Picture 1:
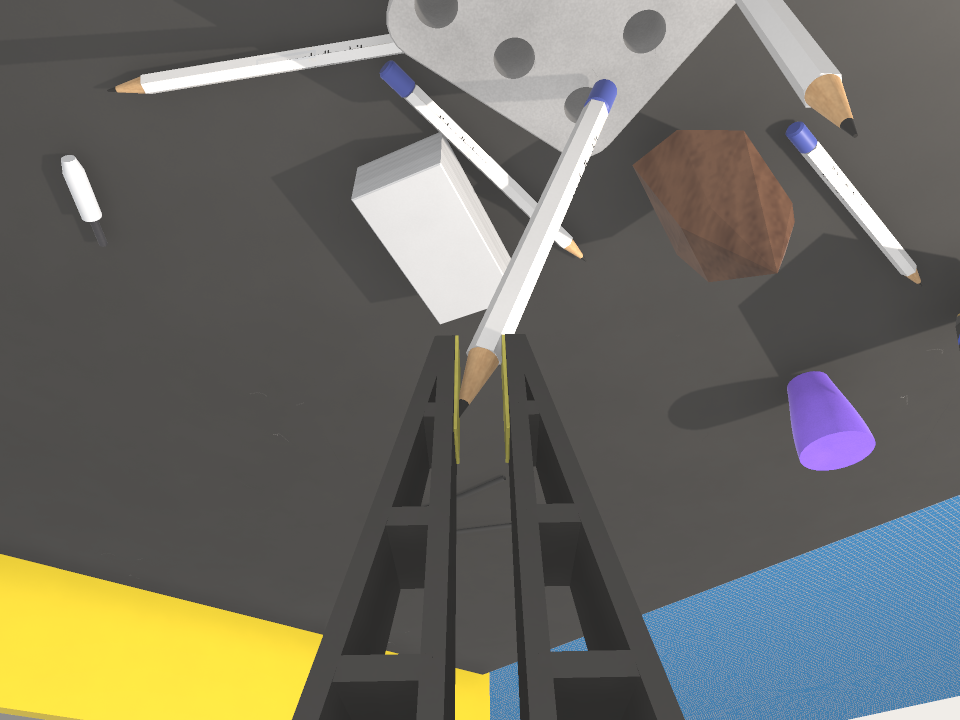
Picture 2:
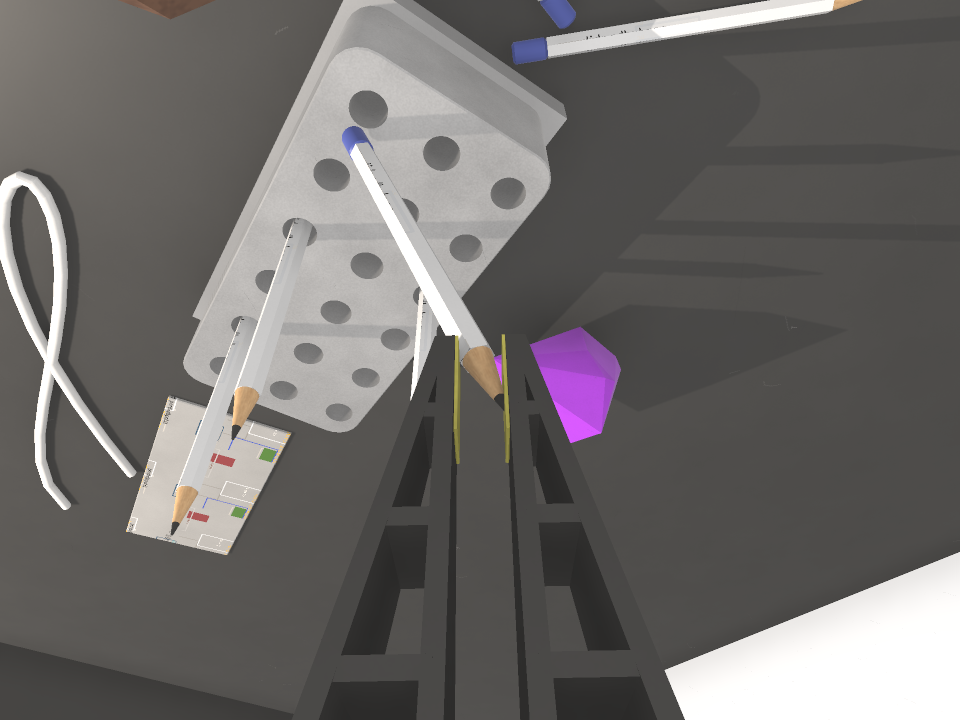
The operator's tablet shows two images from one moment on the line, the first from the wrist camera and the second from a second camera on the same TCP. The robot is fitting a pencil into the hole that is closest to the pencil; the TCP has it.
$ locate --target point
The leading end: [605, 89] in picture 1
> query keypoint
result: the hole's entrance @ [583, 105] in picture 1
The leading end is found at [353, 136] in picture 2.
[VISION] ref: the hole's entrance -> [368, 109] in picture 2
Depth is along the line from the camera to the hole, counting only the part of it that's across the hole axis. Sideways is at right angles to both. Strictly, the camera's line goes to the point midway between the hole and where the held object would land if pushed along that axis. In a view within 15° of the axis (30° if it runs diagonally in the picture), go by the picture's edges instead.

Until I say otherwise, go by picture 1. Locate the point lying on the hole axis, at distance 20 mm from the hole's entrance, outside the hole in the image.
[590, 136]
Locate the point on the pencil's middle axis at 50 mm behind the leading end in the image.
[567, 172]
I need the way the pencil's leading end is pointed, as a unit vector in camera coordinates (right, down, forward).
[0.33, -0.73, 0.60]
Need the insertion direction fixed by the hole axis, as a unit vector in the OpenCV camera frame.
[-0.01, -0.75, 0.66]
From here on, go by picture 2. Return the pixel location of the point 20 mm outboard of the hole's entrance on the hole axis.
[361, 135]
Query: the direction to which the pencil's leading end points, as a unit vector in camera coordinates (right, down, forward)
[-0.35, -0.63, 0.69]
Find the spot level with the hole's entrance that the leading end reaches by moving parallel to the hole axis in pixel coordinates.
[354, 131]
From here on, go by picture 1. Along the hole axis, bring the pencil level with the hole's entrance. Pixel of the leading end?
[603, 84]
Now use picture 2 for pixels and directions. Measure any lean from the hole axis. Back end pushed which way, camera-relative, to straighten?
Away from the camera.
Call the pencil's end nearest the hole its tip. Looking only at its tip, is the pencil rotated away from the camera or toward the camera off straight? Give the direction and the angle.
Away from the camera, 9°
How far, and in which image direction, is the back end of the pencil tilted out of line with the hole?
18° to the right
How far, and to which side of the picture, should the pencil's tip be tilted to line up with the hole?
18° to the right
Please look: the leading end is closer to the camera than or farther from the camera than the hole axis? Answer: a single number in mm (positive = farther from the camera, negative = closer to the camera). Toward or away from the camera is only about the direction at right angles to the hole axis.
9.4
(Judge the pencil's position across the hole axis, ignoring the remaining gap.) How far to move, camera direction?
9.4 mm toward the camera.
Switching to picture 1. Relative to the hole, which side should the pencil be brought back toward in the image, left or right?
Left
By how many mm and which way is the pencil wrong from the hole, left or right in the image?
8.2 mm right
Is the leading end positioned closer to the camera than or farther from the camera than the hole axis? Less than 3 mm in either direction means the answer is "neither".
Closer
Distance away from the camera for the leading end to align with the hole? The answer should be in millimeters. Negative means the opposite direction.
5.3
